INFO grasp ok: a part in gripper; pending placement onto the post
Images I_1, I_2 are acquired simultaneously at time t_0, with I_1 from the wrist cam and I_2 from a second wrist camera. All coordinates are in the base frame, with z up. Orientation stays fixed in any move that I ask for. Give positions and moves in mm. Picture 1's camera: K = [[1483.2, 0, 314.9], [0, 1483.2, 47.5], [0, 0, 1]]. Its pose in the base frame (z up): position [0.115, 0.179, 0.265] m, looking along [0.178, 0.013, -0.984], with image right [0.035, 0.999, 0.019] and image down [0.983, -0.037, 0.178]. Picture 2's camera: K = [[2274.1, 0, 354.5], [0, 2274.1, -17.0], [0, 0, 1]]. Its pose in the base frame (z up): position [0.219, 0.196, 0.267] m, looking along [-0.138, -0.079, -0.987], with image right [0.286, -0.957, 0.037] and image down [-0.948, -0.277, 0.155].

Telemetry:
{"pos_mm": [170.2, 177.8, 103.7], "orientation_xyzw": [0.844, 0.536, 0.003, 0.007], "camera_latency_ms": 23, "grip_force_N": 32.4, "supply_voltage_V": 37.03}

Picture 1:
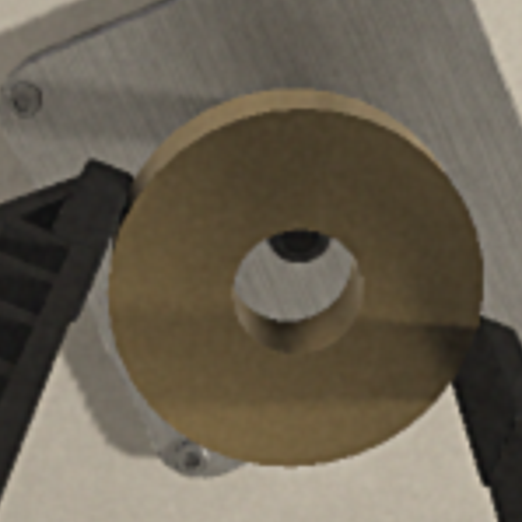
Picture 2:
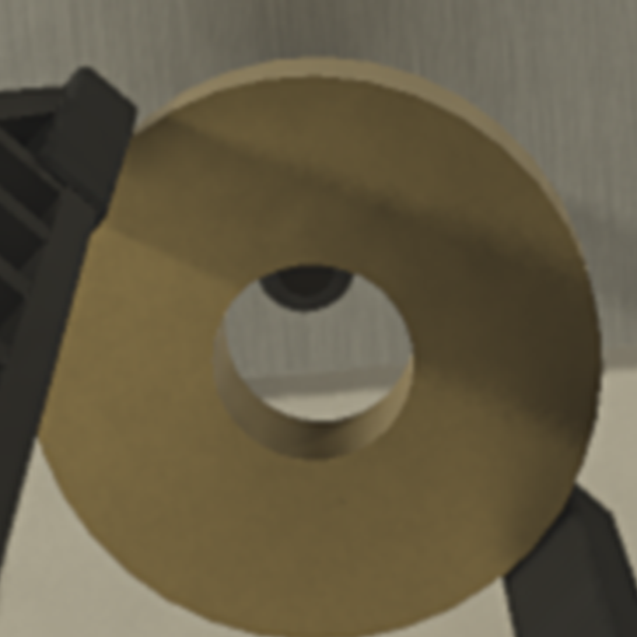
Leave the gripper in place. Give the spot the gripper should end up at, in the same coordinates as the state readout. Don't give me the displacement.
[170.2, 177.8, 103.7]
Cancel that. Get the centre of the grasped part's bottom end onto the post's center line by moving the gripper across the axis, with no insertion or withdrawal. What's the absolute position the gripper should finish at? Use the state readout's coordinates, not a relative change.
[171.0, 179.0, 103.7]
